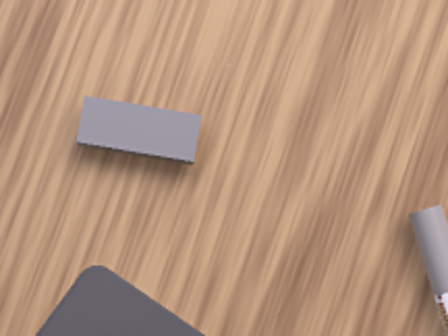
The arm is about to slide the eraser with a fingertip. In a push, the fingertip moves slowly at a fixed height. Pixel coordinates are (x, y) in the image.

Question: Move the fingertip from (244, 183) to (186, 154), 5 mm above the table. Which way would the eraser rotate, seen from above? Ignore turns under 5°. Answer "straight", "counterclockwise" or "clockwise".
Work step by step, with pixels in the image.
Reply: In the image, it goes mostly left.
The center of mass is at (139, 130).
The push's line passes through the center of mass.
Pushing left, through the center of mass, slides it with almost no turn.
Answer: straight
